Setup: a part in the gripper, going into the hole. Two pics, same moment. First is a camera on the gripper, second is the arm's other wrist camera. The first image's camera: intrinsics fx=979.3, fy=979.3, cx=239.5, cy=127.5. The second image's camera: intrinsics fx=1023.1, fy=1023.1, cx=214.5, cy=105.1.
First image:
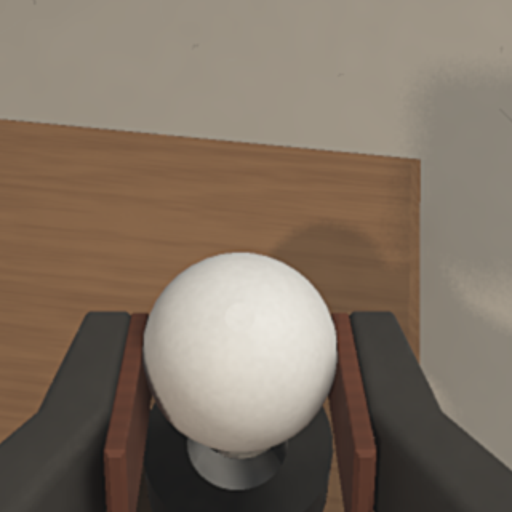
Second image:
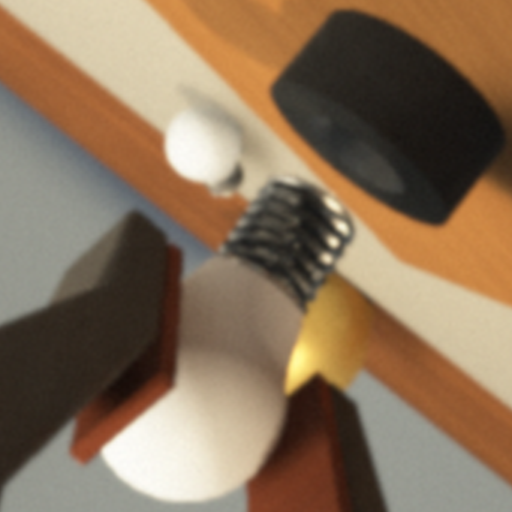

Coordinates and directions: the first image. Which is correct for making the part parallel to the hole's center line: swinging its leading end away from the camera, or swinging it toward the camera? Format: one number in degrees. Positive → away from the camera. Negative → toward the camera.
-14
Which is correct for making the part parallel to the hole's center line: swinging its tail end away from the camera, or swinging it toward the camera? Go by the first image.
away
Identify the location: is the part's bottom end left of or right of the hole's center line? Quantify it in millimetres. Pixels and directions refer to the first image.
0.3 mm right
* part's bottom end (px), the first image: [240, 412]
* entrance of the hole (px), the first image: [237, 440]
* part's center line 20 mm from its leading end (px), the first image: [239, 364]
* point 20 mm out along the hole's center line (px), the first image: [237, 360]
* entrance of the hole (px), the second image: [355, 155]
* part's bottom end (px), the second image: [311, 206]
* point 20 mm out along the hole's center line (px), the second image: [244, 293]
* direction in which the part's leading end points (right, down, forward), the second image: [0.54, -0.73, 0.42]
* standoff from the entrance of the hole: 7.8 mm
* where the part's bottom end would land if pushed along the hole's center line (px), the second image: [354, 153]
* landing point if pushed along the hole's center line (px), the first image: [240, 441]
